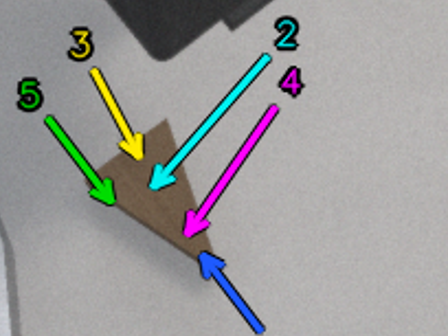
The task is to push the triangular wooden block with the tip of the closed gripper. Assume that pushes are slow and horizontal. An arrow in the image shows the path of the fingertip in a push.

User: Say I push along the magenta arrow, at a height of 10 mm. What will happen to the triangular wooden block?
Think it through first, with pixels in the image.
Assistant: The push goes from (274, 108) to (188, 232).
In the image, it goes mostly down.
The center of mass is at (158, 194).
The push's line passes right of the center of mass.
Pushing down, right of the center of mass, turns it clockwise.
Answer: It slides, and turns clockwise by about 25° (seen from above).
